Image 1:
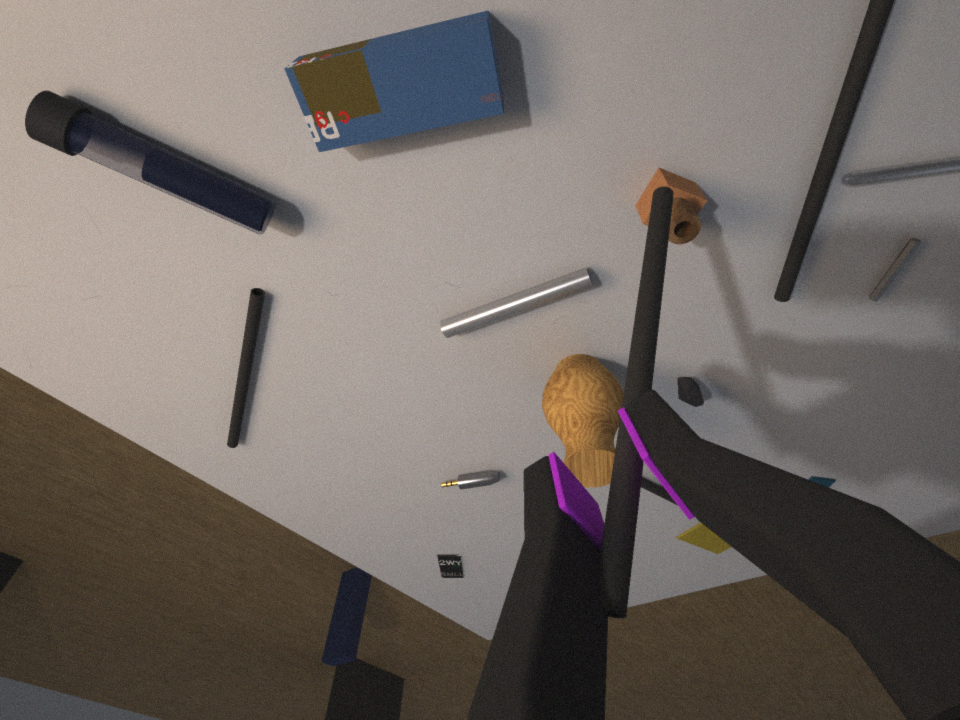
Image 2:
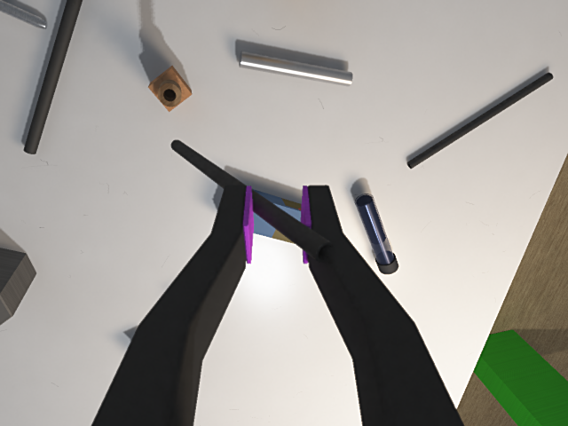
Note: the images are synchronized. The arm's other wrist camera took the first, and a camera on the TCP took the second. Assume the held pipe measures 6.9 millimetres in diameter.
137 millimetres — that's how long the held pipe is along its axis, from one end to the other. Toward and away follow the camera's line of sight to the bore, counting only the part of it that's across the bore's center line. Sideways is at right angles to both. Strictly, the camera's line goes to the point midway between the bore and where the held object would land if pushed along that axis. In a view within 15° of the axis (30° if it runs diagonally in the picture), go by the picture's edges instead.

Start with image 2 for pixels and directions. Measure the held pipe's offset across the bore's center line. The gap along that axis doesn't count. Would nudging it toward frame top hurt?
No
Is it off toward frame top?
No
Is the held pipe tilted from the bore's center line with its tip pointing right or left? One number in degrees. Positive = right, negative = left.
-19
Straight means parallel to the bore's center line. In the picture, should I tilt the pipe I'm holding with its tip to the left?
No
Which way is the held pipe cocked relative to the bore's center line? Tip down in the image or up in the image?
down
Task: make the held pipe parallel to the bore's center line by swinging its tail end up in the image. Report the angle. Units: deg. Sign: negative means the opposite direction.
-2
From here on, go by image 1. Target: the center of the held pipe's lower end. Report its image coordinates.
[663, 194]
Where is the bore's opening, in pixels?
[683, 229]
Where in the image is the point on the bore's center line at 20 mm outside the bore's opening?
[697, 256]
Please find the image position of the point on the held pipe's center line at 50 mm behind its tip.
[649, 301]
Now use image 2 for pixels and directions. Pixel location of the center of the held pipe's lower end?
[176, 145]
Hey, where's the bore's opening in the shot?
[169, 95]
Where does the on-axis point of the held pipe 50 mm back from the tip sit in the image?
[210, 169]
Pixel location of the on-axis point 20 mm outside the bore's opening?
[168, 102]
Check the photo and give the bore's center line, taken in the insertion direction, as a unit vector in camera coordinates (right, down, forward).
[-0.24, -0.48, 0.84]
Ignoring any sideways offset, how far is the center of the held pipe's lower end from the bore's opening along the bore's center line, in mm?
14 mm
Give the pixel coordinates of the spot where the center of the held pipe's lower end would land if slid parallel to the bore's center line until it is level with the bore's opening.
[176, 138]
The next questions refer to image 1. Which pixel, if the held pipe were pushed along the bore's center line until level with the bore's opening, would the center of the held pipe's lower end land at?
[654, 178]
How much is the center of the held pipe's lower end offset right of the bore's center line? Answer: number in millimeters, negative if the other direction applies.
-1
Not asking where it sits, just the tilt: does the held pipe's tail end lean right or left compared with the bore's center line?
left
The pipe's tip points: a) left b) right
b
